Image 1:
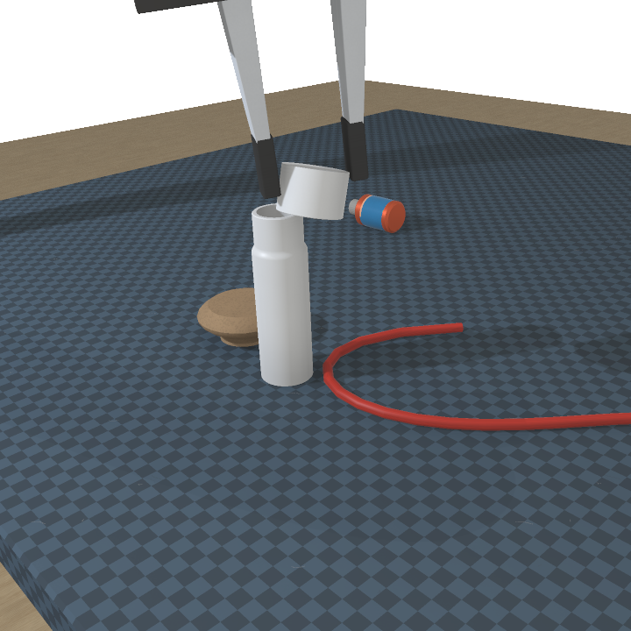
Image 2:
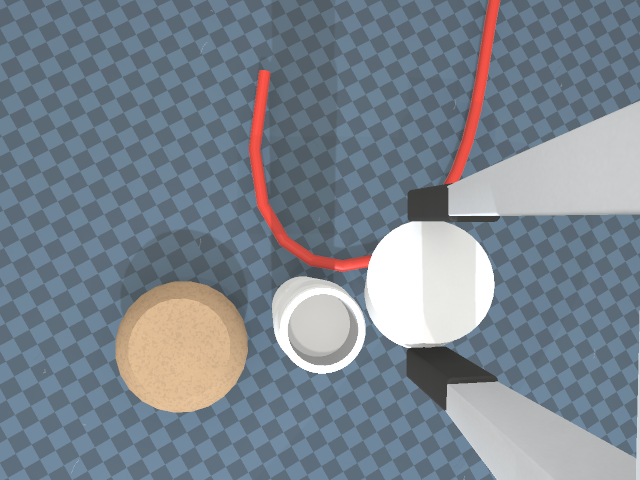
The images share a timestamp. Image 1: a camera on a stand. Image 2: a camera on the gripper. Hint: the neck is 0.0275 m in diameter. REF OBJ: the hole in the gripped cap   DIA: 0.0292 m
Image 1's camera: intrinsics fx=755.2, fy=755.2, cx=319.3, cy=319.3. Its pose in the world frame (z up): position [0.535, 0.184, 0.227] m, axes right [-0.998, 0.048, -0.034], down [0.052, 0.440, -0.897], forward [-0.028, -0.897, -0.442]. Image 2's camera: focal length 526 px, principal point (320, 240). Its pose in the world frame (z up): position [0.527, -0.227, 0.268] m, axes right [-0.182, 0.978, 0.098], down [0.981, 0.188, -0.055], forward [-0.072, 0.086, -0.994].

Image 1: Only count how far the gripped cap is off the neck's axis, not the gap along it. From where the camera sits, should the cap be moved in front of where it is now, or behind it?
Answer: behind

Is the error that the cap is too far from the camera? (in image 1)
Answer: No

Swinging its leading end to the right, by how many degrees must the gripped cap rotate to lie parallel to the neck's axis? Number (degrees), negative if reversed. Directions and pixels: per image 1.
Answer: 11

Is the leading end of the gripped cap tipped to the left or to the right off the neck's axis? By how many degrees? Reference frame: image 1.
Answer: left, 11 deg

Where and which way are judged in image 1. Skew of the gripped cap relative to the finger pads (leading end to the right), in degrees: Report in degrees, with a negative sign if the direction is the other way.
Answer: -18

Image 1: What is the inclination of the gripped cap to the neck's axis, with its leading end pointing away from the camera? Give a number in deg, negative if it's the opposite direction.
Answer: -11

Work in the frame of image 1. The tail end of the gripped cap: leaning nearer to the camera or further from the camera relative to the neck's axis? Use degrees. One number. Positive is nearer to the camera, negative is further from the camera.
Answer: -11
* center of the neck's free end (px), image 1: (277, 210)
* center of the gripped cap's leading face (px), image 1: (309, 213)
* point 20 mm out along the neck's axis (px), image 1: (274, 174)
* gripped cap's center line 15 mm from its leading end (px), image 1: (313, 183)
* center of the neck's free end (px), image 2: (323, 329)
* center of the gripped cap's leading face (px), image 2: (419, 294)
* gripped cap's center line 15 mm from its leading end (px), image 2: (426, 285)
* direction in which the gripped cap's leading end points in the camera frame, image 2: [0.05, 0.27, 0.96]
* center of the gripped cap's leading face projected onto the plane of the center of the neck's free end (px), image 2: (413, 293)
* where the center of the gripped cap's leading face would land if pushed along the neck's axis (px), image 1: (309, 225)

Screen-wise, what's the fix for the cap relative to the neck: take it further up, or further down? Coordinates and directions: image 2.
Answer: Take it further down on the screen.
